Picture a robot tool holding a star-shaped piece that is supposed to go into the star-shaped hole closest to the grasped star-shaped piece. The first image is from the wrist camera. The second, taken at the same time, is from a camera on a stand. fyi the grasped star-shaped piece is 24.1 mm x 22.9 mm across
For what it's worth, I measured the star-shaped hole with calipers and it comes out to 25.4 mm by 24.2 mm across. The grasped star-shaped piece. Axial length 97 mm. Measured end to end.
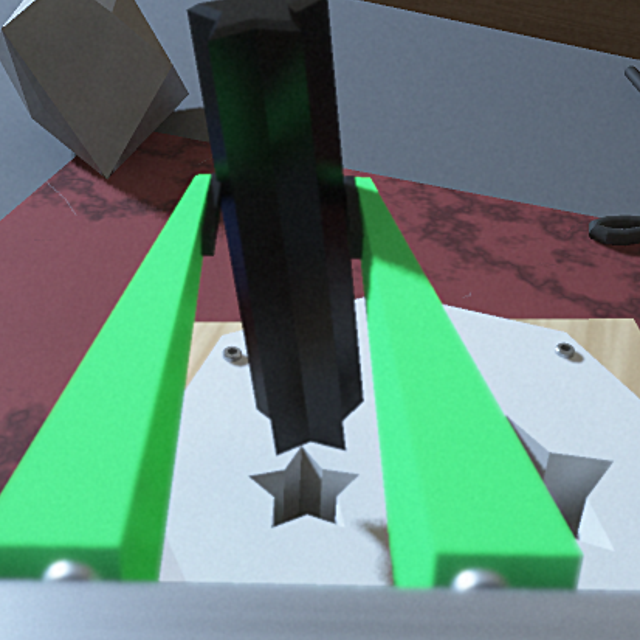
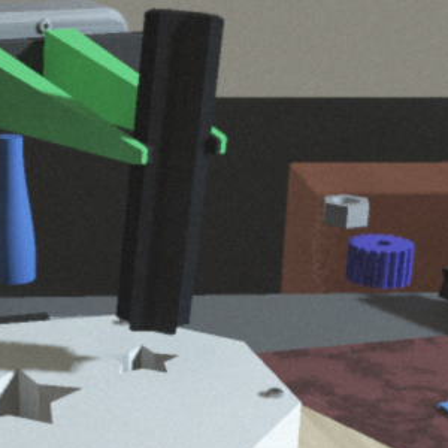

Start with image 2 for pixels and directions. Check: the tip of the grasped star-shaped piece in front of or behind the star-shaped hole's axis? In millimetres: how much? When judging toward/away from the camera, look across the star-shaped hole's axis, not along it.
5.6 mm in front

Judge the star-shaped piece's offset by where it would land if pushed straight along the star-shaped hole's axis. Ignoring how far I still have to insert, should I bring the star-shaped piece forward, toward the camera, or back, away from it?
I should bring it back.

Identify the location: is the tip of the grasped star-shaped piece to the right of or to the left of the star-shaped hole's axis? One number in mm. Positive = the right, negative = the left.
2.9

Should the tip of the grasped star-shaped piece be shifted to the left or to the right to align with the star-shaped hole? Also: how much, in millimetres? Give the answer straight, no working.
2.9 mm left

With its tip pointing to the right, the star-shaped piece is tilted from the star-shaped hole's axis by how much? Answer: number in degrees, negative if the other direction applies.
-5

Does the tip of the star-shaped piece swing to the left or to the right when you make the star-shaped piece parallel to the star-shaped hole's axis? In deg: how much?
5 degrees right

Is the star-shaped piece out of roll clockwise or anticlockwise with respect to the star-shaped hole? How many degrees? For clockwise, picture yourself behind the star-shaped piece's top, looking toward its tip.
3 degrees clockwise

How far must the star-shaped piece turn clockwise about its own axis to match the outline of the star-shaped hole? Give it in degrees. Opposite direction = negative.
-3

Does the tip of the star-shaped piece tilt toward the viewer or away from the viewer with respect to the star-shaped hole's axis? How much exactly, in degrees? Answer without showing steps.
6 degrees toward

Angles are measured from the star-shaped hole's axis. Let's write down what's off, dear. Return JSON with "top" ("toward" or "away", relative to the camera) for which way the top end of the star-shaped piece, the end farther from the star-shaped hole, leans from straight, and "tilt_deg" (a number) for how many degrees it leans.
{"top": "away", "tilt_deg": 6}
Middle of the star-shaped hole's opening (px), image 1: x=305, y=489
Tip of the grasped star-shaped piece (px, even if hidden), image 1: x=310, y=422
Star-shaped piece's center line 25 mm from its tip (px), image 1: x=299, y=335
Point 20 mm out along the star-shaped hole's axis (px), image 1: x=308, y=422
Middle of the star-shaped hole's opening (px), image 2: x=142, y=359
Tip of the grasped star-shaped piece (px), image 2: x=152, y=326
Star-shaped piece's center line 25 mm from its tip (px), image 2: x=160, y=250
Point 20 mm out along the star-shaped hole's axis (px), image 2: x=143, y=303
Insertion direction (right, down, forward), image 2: [-0.01, 0.92, 0.39]
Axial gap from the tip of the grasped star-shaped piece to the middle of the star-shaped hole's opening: 14.1 mm
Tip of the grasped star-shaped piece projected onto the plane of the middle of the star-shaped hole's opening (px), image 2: x=151, y=366
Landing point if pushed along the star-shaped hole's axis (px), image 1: x=308, y=468

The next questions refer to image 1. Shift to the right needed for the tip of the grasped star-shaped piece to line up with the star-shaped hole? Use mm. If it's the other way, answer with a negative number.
-0.6

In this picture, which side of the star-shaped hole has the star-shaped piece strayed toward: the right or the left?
It has strayed toward the right.

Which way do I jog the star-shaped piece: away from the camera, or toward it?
toward

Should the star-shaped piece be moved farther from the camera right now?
No
